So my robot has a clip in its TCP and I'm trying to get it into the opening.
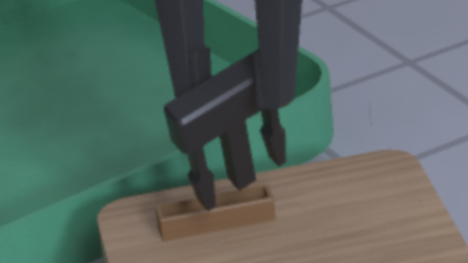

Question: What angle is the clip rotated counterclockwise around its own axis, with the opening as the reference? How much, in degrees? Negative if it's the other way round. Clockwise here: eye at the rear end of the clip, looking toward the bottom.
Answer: +21
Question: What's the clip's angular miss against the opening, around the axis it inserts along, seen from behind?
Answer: 21 degrees counterclockwise
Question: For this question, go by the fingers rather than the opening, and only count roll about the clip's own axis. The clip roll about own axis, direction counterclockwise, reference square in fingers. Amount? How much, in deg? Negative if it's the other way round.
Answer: -36
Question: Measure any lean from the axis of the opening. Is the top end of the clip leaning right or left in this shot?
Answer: Left.
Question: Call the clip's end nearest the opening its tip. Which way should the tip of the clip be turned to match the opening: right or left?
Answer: Left
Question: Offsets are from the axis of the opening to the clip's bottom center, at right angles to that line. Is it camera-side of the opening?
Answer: Yes.
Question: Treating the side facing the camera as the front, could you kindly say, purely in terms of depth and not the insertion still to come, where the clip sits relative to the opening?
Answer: In front of it
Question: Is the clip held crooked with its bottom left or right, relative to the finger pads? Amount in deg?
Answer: left, 15°
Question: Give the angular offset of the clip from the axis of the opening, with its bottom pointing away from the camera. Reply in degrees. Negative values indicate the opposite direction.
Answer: +22
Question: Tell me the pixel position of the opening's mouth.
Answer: [214, 201]
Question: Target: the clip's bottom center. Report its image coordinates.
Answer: [242, 180]
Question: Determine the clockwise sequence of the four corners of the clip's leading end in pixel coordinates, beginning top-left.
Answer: [196, 199], [275, 149], [287, 162], [207, 212]
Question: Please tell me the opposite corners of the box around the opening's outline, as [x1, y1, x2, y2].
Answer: [159, 186, 269, 217]
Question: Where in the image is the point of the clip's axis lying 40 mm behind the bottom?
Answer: [225, 92]
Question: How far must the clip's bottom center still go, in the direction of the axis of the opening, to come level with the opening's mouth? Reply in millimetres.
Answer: 10.7 mm
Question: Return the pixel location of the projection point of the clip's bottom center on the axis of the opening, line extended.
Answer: [210, 169]
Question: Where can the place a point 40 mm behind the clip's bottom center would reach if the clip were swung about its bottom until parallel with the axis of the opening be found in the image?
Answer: [229, 54]
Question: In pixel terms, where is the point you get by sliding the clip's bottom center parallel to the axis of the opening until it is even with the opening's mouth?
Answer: [245, 212]
